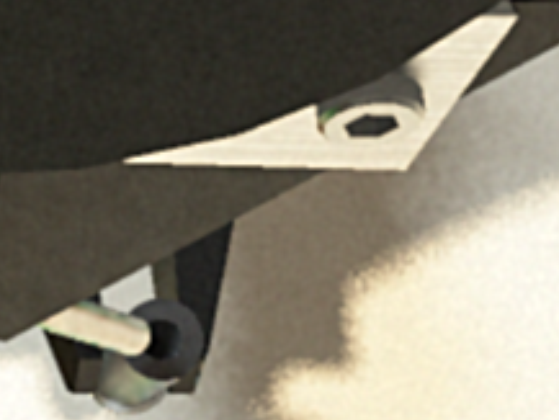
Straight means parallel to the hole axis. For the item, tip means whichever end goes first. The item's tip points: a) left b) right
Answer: b
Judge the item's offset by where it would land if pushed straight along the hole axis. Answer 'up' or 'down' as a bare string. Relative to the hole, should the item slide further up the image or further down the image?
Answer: up
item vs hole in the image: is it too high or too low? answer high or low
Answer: low
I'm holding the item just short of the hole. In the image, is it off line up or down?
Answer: down
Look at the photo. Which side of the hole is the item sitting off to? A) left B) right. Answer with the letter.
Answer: A
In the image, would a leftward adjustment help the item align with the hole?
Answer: No
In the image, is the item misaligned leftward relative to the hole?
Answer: Yes
